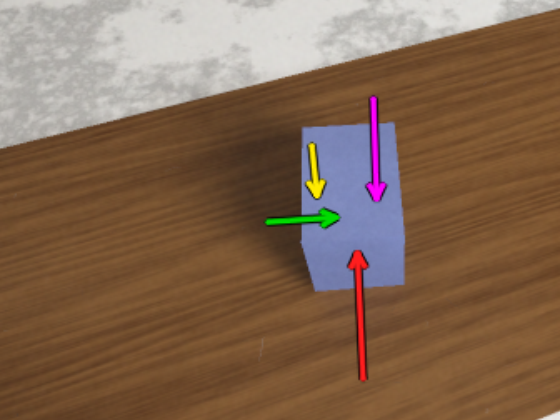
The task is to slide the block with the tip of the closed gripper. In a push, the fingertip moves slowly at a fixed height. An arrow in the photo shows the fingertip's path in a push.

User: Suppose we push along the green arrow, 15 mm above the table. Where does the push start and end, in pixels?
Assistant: From [267, 221] to [336, 217]

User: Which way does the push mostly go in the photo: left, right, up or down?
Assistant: right

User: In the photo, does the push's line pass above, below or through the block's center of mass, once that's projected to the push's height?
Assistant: Through it

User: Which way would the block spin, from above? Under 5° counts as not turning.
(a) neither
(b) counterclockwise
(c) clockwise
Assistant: a
